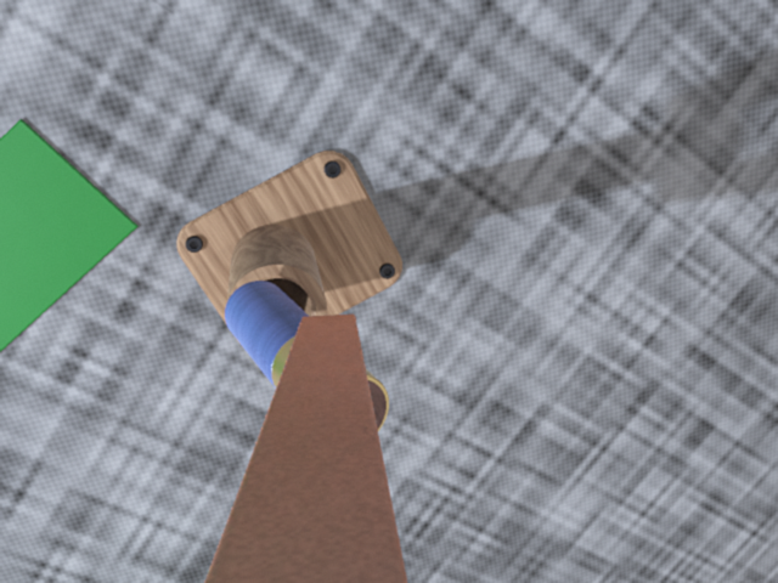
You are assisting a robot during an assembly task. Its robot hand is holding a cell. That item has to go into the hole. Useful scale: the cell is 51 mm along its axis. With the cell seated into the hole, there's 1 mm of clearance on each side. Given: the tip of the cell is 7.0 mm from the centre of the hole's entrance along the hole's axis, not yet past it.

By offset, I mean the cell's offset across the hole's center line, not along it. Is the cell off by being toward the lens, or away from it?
Toward the lens, 4 mm.
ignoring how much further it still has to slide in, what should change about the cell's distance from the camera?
make it farther
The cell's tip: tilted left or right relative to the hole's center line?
Left
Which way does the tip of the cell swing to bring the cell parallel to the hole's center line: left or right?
Right
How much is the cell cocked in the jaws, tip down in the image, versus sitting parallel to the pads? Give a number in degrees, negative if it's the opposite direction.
-0.4
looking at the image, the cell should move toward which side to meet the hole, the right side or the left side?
the right side
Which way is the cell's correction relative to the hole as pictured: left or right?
Right
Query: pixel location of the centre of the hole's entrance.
[277, 311]
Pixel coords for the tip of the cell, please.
[255, 310]
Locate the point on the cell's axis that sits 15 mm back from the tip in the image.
[278, 335]
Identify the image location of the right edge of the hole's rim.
[312, 310]
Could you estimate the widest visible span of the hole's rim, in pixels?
70 px
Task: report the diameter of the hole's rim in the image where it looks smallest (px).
63 px
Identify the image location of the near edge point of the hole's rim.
[276, 279]
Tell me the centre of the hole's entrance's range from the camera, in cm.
16.5 cm
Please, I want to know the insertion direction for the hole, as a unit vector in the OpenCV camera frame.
[-0.18, -0.37, 0.91]
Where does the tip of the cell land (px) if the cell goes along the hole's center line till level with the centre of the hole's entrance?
[255, 298]
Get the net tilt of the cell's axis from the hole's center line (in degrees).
18.2 degrees
